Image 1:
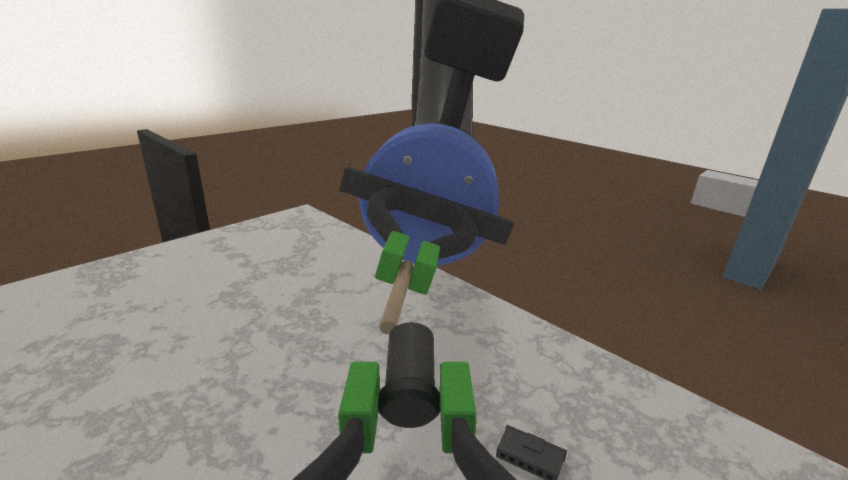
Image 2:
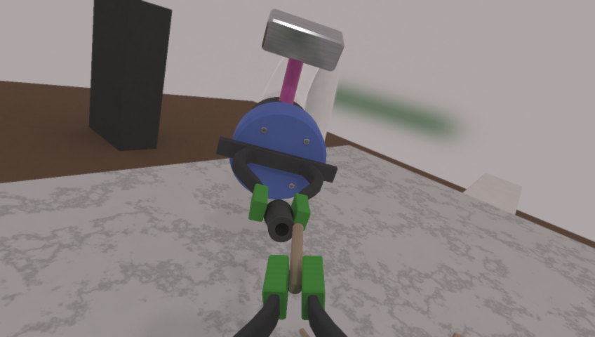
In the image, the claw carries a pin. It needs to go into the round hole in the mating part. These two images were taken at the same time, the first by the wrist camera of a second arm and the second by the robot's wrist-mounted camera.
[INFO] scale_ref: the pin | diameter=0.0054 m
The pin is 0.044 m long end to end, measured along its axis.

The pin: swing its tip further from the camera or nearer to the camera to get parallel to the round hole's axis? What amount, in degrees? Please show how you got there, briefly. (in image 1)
Tip at x=387, y=328
30 mm back along its center line: x=401, y=282
If it were straight, that would be at x=392, y=267
The difference has a component of 13.0 px further from the camera
At about 2.05 px/mm, that's 13.0 / 2.05 = 6.3 mm
Its back end leans asin(6.3 / 30) = 12° that way, so its tip points nearer to the camera
=> further, 12 deg

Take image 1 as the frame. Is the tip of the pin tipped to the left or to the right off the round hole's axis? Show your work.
Tip at x=387, y=328
30 mm back along its center line: x=401, y=282
If it were straight, that would be at x=392, y=267
The difference has a component of 10.1 px to the right
At about 2.69 px/mm, that's 10.1 / 2.69 = 3.8 mm
Its back end leans asin(3.8 / 30) = 7° that way, so its tip points to the left
=> left

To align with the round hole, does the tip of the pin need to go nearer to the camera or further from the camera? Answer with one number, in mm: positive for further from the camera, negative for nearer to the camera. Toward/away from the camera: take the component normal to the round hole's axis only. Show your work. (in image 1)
Image 1: tip at x=387, y=328, round hole at x=411, y=336
Image 2: tip at x=298, y=227, round hole at x=281, y=229
Let g be the gap along the axis, d the offset away from image 1's camera, and s the offset to the right in image 1
s ≈ -7.8 mm
In image 1 it looks 2.5 mm out along the axis: 0.75 g - 0.67 d - 0.02 s = 2.5
In image 2 it looks 0.9 mm out along the axis: 0.37 g + 0.85 d - 0.38 s = 0.9
Solving: g = 0.7 mm, d = -2.7 mm
=> +2.7
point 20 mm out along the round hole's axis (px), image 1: x=412, y=293
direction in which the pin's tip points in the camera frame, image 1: [-0.11, 0.39, -0.91]
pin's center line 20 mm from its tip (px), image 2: x=296, y=250
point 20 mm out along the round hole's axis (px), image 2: x=285, y=246
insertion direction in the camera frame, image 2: [-0.14, -0.18, 0.97]
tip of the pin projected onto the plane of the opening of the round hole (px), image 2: x=297, y=226
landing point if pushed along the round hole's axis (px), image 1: x=387, y=329
